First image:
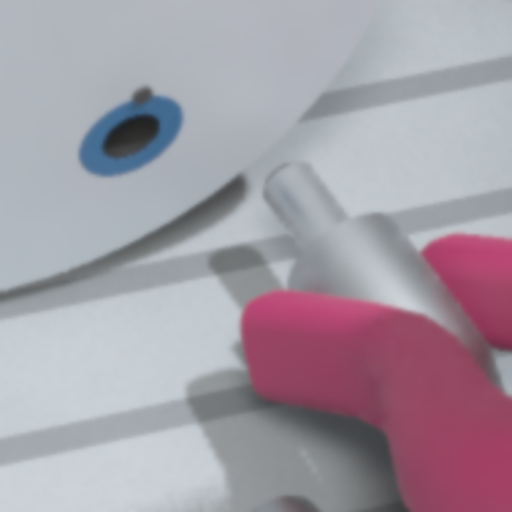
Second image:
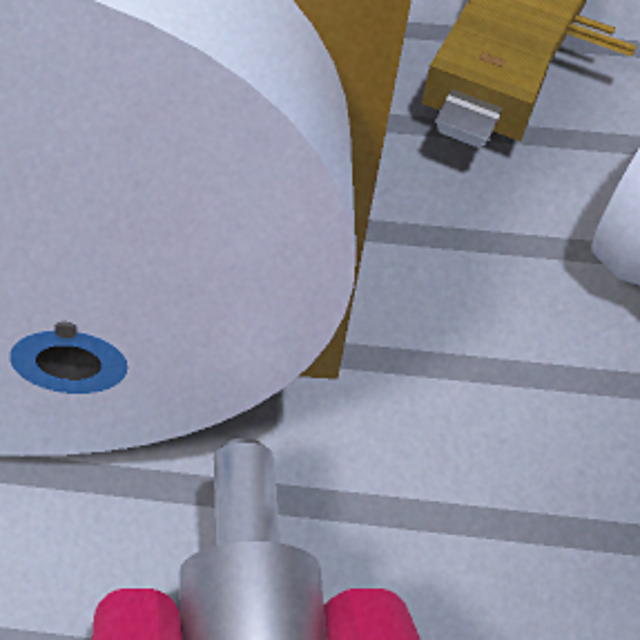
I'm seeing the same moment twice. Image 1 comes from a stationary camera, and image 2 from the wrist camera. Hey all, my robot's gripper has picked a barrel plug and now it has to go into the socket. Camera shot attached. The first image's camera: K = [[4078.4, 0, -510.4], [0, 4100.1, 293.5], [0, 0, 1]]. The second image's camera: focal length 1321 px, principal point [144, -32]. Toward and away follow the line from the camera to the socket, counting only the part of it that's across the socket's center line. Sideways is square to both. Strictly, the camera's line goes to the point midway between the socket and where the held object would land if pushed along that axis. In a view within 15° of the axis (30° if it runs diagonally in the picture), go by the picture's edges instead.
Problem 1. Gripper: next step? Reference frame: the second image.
Swing the barrel plug's back end 4 degrees left, pivoting on its tip. Move the barrel plug 16.4 mm left and 7.0 mm closer to the camera. Then slide it straight in.
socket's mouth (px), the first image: [131, 136]
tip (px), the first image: [283, 176]
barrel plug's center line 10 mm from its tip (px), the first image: [337, 250]
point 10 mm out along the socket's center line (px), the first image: [176, 212]
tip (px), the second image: [243, 448]
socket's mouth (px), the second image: [68, 362]
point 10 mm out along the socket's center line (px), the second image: [54, 469]
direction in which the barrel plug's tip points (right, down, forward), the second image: [0.00, -0.69, 0.72]
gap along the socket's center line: 3.0 mm
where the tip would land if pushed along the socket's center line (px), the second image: [243, 417]
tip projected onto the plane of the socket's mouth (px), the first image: [269, 154]
